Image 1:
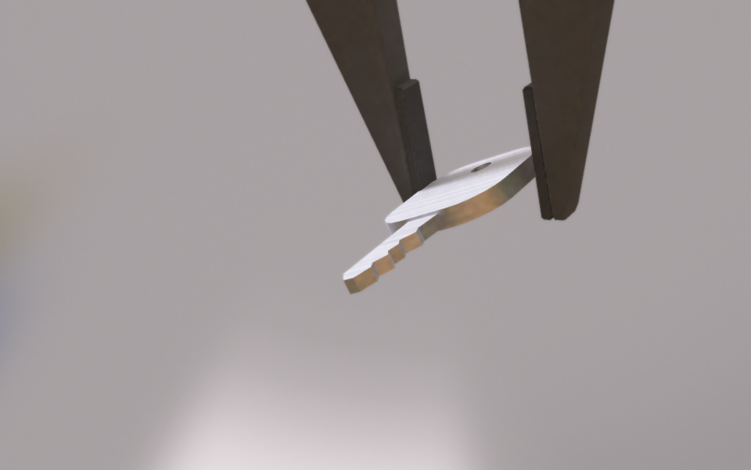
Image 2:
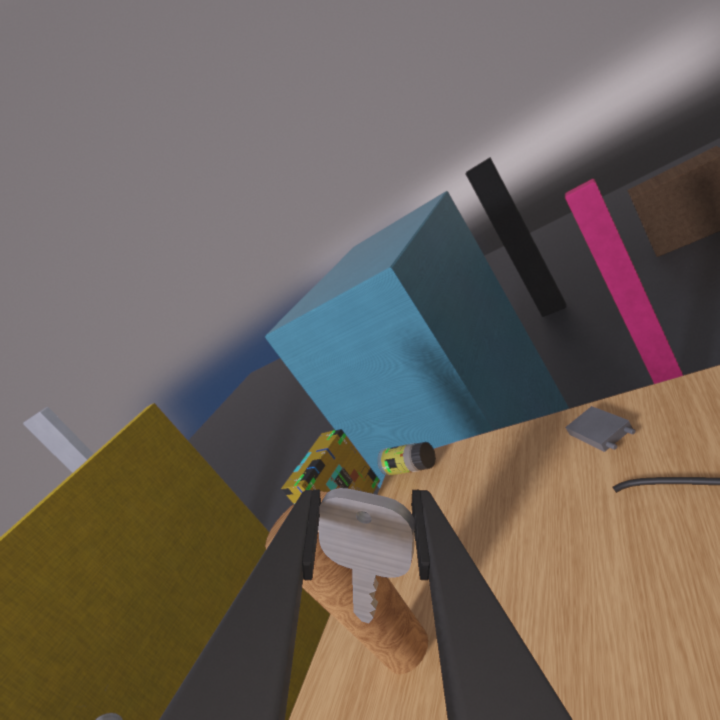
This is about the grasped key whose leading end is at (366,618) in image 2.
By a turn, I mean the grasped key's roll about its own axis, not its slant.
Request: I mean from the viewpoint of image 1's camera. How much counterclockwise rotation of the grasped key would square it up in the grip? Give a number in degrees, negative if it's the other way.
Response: -17

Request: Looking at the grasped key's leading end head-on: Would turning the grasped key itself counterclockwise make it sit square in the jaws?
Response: No

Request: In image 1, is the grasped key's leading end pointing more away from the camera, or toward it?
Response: Toward

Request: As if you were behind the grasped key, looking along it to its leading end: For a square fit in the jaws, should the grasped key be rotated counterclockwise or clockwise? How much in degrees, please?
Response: 17° counterclockwise

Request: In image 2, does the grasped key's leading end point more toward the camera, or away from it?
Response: Away
